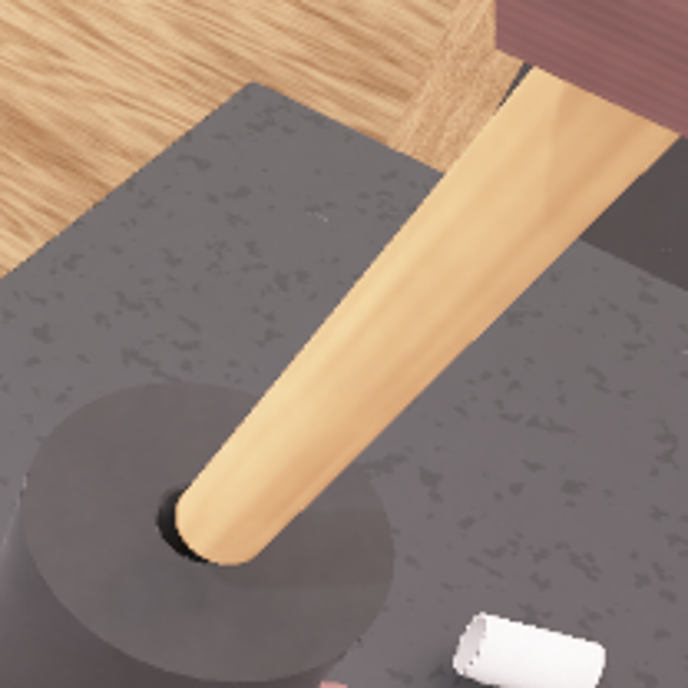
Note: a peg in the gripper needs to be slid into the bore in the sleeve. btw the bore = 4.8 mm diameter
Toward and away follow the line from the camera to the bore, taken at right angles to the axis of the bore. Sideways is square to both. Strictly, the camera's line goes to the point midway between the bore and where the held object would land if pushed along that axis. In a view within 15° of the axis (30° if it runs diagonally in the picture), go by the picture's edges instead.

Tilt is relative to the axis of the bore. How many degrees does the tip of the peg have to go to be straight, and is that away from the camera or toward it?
4°, toward the camera
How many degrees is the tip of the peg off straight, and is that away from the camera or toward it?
4°, away from the camera
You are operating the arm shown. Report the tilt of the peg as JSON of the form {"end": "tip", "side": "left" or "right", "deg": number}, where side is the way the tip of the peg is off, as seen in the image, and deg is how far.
{"end": "tip", "side": "left", "deg": 7}
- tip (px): [221, 522]
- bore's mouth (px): [206, 522]
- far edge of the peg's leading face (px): [241, 489]
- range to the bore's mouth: 7.3 cm
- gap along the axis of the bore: 3.0 mm
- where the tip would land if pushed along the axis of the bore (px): [200, 558]
